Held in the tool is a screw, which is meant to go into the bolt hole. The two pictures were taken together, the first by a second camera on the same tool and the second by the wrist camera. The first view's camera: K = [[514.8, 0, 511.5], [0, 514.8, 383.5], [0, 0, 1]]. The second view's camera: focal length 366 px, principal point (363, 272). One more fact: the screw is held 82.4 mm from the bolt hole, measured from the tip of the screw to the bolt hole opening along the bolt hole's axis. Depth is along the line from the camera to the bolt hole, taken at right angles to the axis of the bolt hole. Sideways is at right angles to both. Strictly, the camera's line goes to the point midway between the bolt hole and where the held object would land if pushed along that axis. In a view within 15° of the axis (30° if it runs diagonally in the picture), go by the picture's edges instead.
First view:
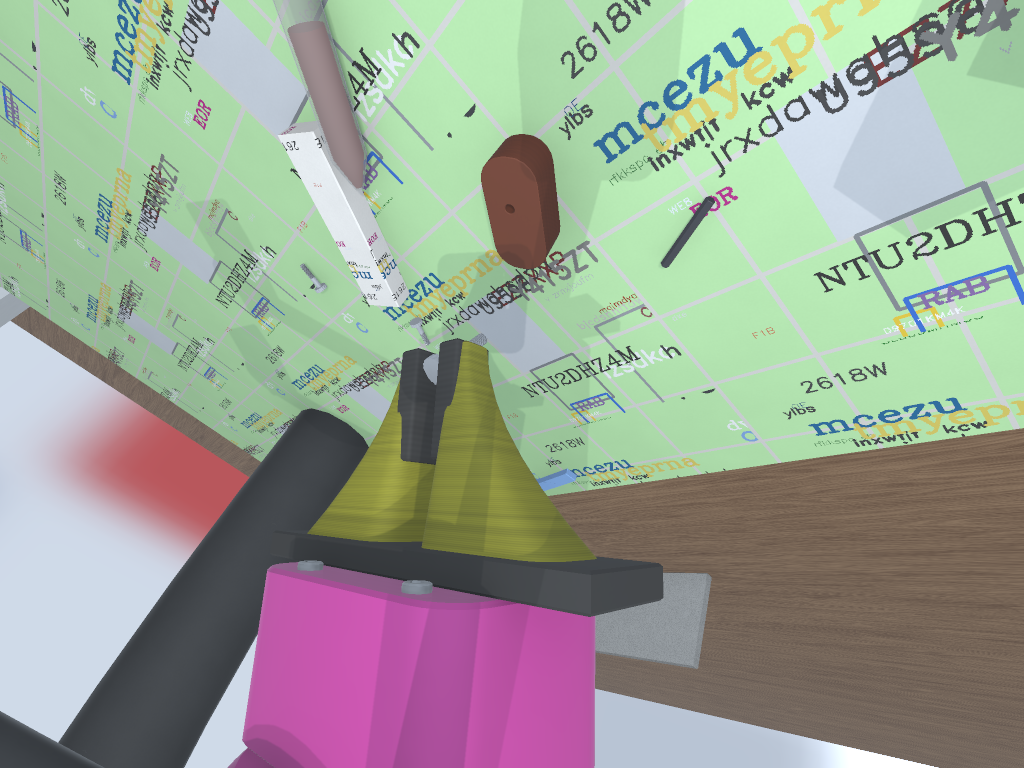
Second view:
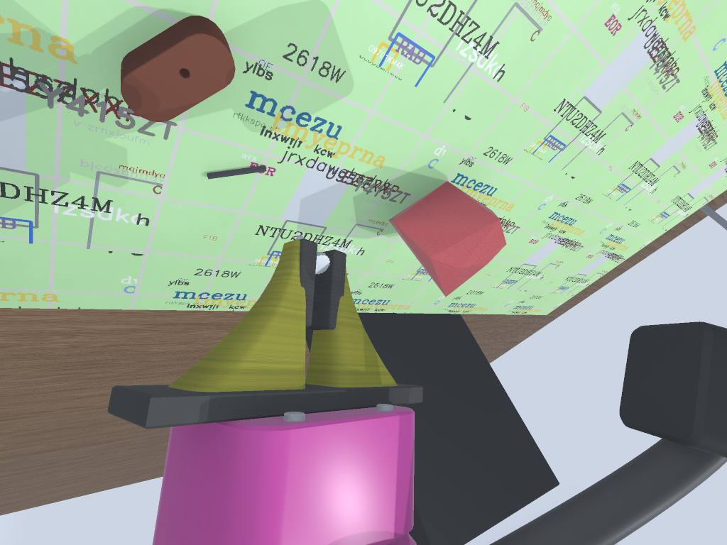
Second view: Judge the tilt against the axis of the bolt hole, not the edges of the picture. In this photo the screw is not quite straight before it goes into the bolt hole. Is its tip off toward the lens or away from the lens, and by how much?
Away from the lens, 16.8°
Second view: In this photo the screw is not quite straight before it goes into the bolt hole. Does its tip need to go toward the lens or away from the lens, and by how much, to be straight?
Toward the lens, 16.8°
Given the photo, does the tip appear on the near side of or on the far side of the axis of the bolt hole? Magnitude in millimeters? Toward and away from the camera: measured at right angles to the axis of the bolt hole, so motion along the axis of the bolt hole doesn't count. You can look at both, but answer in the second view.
far side, 21 mm
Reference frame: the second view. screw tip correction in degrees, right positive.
9.0
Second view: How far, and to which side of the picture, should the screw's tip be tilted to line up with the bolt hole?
9.0° to the right
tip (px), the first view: (483, 338)
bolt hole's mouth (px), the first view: (509, 209)
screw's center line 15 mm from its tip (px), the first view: (443, 366)
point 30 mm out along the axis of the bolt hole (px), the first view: (477, 255)
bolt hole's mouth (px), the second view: (184, 73)
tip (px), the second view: (299, 238)
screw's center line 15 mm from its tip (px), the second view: (316, 260)
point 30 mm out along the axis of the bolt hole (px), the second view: (191, 113)
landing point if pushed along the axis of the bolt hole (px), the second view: (255, 112)
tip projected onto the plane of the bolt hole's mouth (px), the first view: (579, 174)
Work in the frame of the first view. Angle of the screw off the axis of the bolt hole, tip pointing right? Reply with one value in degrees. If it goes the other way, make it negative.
18.4
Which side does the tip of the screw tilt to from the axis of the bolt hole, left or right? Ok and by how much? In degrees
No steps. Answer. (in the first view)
right, 18.4 degrees
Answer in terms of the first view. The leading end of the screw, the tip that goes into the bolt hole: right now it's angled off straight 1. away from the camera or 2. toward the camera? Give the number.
1
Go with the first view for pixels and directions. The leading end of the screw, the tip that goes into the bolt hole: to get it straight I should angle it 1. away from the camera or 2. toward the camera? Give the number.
2
